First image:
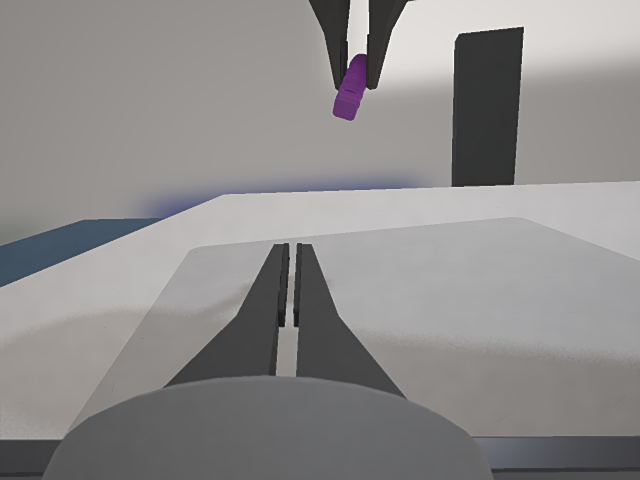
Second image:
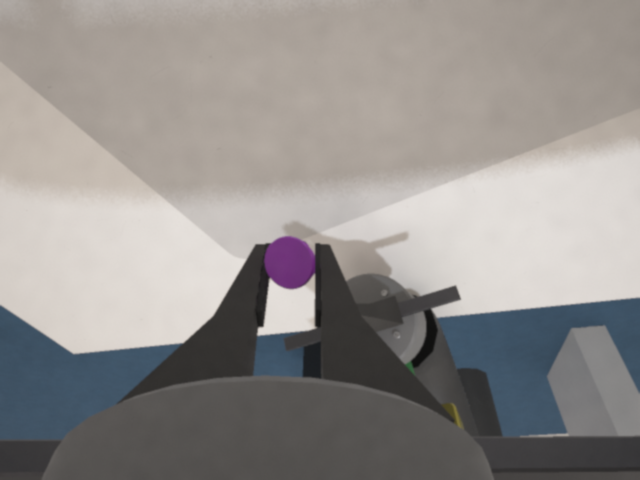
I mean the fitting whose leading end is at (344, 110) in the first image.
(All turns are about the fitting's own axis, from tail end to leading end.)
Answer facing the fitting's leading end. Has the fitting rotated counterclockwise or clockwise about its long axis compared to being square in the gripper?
Clockwise
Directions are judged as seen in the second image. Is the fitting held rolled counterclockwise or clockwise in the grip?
Counterclockwise
